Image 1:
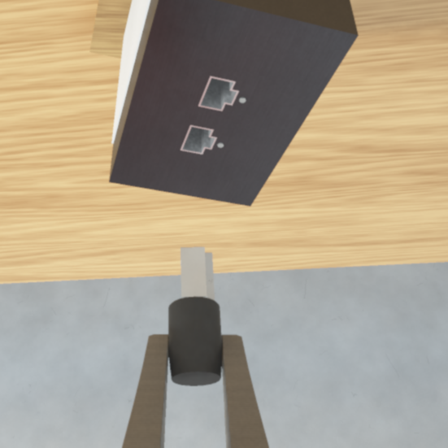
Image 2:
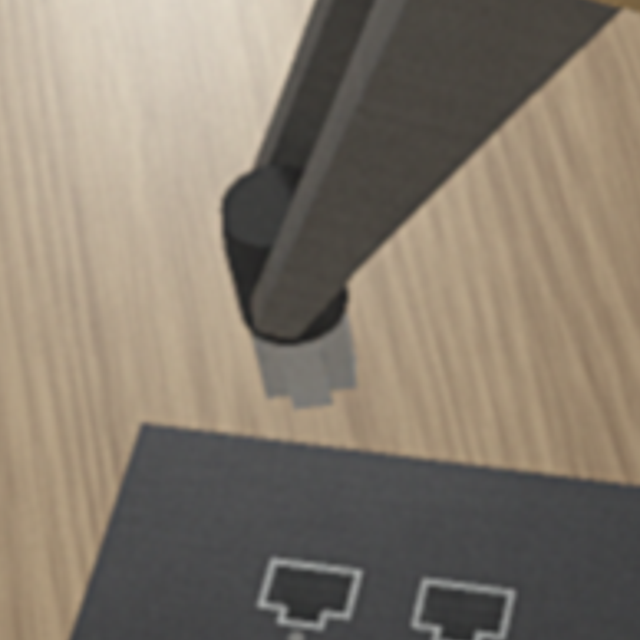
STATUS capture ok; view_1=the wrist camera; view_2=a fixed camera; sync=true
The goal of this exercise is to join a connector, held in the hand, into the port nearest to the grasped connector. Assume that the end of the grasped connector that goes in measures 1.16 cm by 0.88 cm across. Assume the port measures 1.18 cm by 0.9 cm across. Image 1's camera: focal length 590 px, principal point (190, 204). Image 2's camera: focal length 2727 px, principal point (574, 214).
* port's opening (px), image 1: (196, 140)
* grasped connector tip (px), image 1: (192, 256)
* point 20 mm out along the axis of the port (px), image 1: (196, 188)
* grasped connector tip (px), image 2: (311, 373)
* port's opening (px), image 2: (310, 588)
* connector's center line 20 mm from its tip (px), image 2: (289, 278)
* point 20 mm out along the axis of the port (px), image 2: (296, 507)
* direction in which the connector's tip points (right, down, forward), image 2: [0.06, 0.62, 0.78]
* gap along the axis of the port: 47 mm
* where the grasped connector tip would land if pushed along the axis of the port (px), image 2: (341, 579)
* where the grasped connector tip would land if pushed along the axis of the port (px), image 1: (193, 130)

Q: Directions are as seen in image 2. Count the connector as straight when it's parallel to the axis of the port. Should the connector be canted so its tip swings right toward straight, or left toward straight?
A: Left

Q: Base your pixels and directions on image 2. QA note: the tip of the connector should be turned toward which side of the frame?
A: Left

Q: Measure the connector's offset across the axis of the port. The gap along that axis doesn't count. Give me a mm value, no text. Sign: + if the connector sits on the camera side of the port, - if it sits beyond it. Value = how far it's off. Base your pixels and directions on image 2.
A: -1

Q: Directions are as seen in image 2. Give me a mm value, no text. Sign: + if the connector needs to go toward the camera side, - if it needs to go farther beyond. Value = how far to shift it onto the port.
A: 1

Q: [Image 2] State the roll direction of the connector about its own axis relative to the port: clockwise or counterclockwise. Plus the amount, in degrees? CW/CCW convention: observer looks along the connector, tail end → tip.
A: counterclockwise, 16°

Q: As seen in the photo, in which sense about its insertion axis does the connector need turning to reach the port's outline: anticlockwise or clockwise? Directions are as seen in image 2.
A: clockwise

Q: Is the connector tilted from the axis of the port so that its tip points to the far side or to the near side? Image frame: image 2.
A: far side

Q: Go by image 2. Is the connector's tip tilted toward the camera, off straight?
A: No.

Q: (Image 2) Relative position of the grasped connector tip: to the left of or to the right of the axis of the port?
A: right

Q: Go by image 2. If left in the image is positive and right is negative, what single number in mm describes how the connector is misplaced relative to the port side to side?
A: -5 mm

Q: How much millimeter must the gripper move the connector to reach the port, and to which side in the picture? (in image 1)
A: 1 mm to the right

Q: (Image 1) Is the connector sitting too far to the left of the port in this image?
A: Yes
